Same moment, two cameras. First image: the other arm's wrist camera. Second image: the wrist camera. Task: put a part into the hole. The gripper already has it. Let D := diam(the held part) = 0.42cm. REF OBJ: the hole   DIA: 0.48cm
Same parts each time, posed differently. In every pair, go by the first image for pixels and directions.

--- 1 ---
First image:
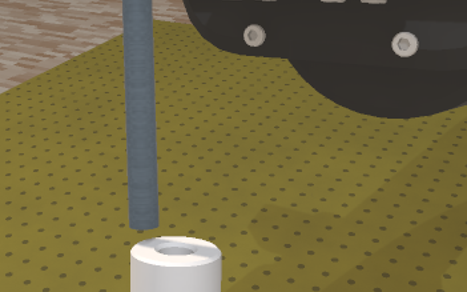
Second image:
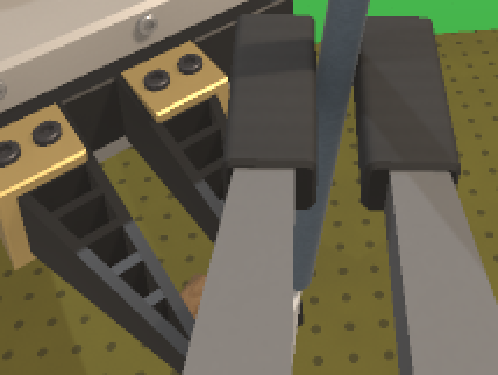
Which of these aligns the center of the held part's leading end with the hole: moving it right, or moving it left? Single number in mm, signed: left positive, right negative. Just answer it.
-4

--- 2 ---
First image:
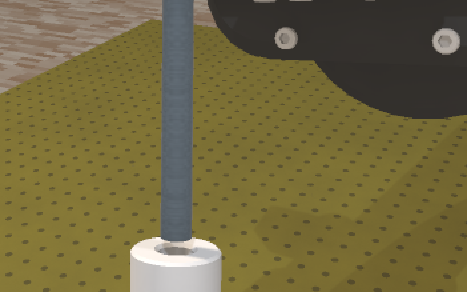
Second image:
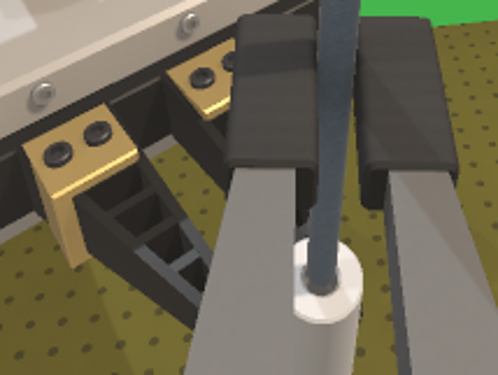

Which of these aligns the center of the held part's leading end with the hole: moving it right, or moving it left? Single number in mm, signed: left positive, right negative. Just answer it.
0

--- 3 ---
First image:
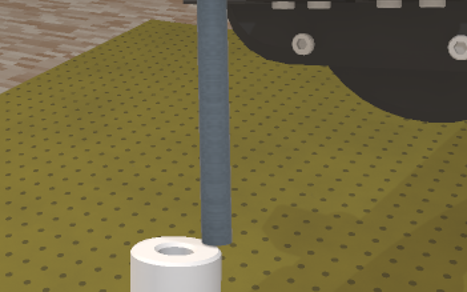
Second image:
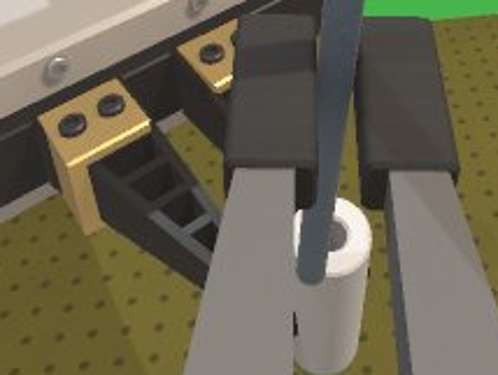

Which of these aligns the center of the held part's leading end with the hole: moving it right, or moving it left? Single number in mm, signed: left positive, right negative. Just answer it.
+5
